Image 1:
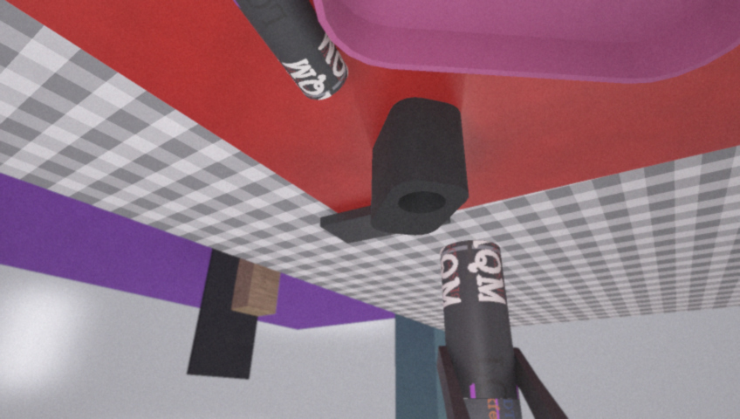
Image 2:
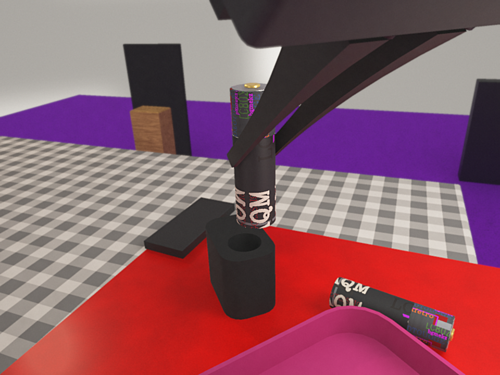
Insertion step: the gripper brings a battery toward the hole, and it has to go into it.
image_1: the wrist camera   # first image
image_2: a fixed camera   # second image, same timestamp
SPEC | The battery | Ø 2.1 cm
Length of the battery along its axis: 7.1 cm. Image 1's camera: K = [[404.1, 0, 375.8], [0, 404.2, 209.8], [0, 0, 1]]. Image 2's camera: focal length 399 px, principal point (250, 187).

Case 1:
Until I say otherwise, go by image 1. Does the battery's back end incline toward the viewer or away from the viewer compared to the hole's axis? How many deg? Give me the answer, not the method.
0.0°
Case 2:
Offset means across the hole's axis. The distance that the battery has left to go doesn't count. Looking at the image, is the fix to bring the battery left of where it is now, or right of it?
The fix is to bring it left.
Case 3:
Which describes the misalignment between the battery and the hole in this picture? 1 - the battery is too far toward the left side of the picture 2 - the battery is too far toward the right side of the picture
2
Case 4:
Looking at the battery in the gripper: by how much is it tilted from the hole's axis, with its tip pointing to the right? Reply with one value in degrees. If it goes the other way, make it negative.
0.0
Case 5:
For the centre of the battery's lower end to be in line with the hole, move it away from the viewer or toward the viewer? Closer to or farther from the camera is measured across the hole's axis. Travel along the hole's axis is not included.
Away
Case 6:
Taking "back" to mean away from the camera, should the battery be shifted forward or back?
back
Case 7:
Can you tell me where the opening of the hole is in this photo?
(421, 202)
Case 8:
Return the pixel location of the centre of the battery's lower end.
(469, 250)
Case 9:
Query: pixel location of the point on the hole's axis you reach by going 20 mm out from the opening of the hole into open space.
(423, 243)
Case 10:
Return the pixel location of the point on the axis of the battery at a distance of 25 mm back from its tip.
(476, 321)
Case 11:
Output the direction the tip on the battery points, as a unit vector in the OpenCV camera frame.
[0.01, -0.90, 0.44]
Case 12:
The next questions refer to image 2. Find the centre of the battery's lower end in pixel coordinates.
(256, 219)
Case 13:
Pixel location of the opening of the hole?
(244, 242)
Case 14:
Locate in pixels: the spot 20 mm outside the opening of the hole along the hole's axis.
(243, 215)
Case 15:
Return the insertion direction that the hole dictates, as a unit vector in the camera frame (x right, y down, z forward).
[0.03, 0.91, 0.42]
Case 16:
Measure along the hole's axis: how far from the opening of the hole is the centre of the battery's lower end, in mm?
35.1 mm
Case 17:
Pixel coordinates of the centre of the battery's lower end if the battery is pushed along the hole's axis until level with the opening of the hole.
(257, 272)
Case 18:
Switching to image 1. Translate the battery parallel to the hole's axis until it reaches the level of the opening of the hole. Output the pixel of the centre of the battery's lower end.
(461, 166)
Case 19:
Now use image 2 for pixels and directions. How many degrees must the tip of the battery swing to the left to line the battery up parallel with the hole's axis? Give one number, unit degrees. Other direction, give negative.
0.0
